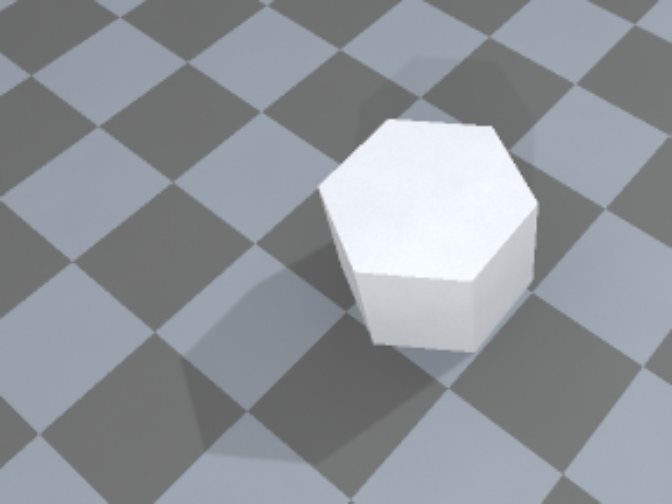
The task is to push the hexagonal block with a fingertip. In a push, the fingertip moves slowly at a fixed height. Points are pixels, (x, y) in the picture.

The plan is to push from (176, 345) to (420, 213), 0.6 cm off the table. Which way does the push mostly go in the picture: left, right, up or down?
right

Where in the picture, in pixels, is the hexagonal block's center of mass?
(432, 236)

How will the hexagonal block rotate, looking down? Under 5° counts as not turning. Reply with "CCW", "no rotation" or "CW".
CW
